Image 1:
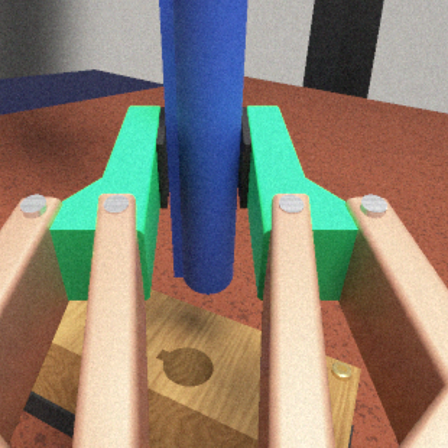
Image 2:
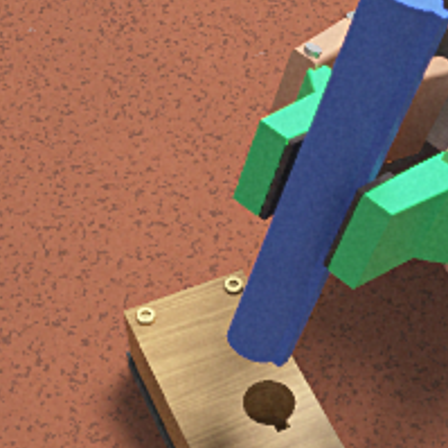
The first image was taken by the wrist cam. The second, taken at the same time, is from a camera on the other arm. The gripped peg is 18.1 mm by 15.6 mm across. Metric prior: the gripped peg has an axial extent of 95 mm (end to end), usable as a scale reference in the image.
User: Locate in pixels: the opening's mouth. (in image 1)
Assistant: (188, 366)
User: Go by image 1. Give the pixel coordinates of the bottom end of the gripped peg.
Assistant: (207, 271)
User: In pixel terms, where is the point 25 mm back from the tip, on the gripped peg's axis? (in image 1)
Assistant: (208, 214)
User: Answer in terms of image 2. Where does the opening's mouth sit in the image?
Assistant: (269, 402)
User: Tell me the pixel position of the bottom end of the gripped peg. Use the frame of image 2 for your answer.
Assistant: (254, 342)
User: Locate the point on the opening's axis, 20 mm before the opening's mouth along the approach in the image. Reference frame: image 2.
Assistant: (271, 363)
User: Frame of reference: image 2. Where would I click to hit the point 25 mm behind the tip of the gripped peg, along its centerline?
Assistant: (285, 268)
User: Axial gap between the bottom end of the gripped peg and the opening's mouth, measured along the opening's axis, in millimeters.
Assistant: 30.9 mm
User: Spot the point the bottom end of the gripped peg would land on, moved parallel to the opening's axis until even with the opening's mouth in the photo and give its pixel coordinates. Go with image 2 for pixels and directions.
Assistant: (252, 404)
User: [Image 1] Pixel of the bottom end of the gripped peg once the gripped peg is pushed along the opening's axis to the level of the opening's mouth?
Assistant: (198, 357)
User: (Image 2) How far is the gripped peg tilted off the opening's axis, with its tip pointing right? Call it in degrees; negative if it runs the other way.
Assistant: -17
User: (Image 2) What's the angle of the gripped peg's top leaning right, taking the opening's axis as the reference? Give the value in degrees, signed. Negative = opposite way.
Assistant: 17
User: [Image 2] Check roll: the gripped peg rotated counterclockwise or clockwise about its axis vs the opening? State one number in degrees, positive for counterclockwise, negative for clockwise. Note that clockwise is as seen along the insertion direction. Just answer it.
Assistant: 26
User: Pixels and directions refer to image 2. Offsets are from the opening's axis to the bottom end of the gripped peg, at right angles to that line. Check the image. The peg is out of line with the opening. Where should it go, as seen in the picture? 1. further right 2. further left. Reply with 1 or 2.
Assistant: 1
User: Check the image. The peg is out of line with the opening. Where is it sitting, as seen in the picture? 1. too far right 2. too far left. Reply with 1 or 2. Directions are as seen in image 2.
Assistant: 2
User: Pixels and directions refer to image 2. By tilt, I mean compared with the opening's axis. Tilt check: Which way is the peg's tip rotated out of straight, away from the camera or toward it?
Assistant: The tip is rotated 14° toward the camera.
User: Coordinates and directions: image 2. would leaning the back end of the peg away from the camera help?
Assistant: no
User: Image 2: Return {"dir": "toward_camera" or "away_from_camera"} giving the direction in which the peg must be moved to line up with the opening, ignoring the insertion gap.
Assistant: {"dir": "away_from_camera"}
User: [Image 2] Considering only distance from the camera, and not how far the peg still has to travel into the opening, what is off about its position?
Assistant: It is too close to the camera
